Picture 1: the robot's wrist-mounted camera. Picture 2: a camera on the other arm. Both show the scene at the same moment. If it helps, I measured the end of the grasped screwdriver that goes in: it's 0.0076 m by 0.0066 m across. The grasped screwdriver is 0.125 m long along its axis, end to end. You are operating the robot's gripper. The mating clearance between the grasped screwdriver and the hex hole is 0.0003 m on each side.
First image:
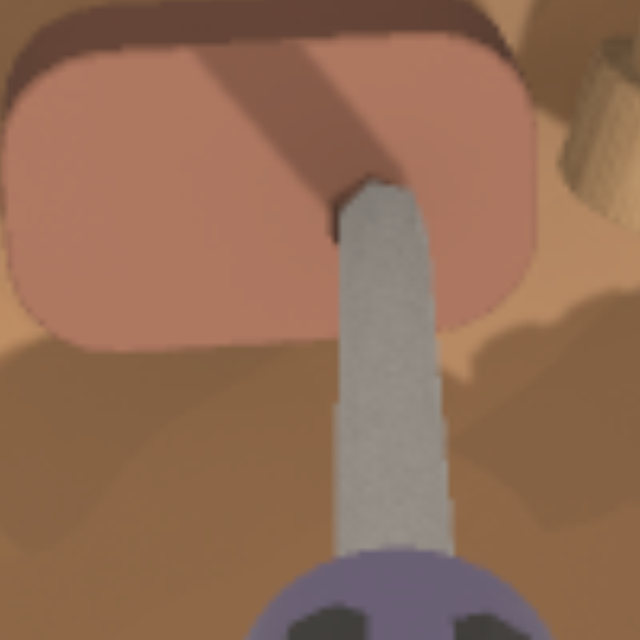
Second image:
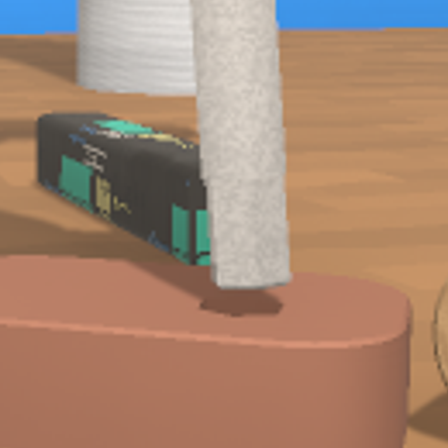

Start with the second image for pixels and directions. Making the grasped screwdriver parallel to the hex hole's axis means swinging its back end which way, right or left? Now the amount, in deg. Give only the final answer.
right, 4.8°
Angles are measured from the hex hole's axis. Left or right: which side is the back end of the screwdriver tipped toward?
Left
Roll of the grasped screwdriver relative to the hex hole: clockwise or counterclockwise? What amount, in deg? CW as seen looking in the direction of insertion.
counterclockwise, 17.9°
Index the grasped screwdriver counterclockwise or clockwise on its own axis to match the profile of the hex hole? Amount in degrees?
clockwise, 17.9°
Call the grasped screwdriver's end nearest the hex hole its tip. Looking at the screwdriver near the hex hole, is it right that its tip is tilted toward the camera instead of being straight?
Yes
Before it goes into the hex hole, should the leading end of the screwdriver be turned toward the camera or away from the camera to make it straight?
away
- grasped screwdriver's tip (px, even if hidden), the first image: [383, 219]
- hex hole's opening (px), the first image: [372, 218]
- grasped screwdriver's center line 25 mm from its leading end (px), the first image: [387, 341]
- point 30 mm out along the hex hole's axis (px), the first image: [413, 385]
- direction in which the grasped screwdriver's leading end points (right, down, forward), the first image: [0.05, -0.19, 0.98]
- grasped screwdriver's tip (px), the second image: [251, 285]
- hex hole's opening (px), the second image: [240, 306]
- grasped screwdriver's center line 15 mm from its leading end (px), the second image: [240, 121]
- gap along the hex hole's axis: 1.9 mm
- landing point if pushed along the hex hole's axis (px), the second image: [250, 305]
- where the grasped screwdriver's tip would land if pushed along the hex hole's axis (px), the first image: [381, 210]
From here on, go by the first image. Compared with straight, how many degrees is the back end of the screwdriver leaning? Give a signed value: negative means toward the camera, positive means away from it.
-4.2°
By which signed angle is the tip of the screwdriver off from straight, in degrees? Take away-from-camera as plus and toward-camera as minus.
+4.2°
